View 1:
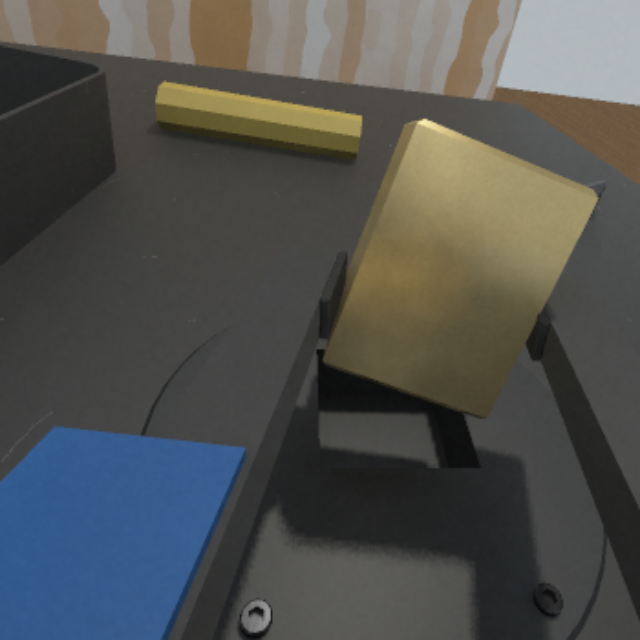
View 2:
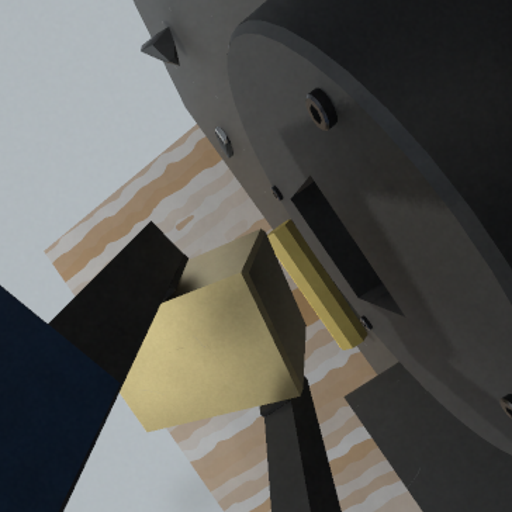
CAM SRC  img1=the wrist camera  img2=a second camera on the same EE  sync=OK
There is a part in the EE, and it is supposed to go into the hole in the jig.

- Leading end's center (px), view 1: [399, 357]
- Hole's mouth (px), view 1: [391, 403]
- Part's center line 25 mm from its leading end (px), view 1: [441, 263]
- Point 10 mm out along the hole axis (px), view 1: [399, 377]
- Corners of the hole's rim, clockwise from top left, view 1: [316, 348], [444, 354], [481, 467], [320, 468]
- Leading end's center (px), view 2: [282, 304]
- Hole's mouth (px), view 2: [339, 248]
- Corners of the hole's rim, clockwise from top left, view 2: [310, 175], [406, 317], [358, 298], [290, 199]
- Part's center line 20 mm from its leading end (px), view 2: [220, 325]
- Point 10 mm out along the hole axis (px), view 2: [309, 270]
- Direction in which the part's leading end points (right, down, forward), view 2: [0.87, -0.30, -0.39]
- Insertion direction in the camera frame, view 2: [0.80, -0.57, -0.17]
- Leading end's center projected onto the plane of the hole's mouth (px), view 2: [349, 257]
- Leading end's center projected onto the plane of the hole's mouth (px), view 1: [383, 416]
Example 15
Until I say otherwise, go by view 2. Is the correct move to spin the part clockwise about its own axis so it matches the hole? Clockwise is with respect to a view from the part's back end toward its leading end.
No
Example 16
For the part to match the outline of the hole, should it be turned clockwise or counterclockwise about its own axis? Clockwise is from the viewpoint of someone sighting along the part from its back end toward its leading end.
Counterclockwise
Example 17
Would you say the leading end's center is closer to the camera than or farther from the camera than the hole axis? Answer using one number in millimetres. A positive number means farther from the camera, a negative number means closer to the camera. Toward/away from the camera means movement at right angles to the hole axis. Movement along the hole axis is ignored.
-4.0
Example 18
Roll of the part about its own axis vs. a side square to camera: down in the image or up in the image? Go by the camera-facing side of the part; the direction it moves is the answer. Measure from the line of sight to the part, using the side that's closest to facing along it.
Down
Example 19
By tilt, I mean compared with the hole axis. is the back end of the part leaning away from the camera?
yes
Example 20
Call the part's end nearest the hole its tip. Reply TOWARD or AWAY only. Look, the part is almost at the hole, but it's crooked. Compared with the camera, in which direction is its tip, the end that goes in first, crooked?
TOWARD
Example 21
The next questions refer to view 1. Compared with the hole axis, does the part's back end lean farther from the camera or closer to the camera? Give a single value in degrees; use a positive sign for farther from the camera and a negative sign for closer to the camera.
20
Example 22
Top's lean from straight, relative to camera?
20° away from the camera.
